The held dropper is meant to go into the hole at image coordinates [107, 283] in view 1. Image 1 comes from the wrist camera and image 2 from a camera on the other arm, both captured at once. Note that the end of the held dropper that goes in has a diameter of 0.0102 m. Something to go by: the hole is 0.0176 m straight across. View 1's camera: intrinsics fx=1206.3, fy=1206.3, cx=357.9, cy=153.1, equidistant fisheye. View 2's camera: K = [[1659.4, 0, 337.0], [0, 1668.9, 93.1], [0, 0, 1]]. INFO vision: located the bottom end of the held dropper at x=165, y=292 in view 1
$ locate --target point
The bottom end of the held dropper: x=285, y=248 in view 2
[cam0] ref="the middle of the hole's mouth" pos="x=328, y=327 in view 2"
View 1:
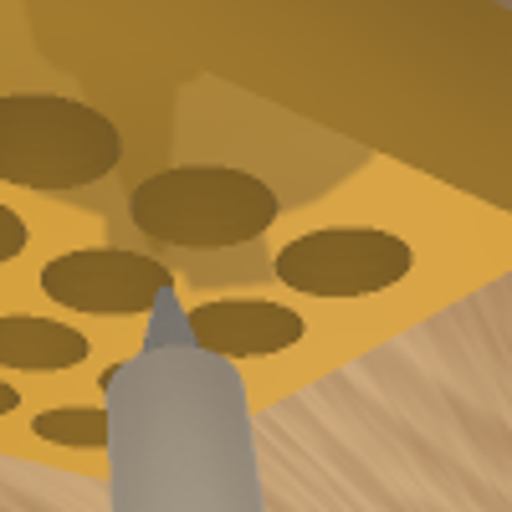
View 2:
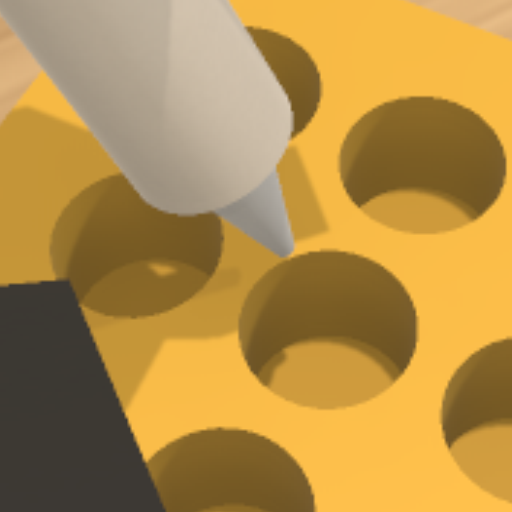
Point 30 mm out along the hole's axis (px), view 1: x=99, y=502
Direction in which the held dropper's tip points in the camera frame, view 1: [-0.18, -0.56, 0.80]
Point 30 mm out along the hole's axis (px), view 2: x=324, y=147
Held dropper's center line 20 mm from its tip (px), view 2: x=203, y=130
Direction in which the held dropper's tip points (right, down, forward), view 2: [0.35, 0.60, 0.72]
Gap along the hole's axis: 3 mm
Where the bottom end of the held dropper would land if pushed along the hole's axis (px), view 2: x=286, y=264
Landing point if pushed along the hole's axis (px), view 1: x=165, y=271
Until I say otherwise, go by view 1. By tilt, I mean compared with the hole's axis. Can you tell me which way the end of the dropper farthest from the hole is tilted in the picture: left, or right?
Right
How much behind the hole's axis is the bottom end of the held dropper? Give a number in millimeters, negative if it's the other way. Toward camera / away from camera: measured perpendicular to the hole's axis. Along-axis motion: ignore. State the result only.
-4
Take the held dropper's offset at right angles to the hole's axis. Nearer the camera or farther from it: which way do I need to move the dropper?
Farther from it.
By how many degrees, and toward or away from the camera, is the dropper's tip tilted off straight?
20 degrees, away from the camera.
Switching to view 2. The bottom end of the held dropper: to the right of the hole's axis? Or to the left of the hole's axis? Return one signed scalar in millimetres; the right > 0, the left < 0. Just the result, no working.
-4
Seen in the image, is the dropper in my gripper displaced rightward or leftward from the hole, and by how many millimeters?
Leftward, 4 mm
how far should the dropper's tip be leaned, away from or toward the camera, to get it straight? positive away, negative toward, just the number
+3°
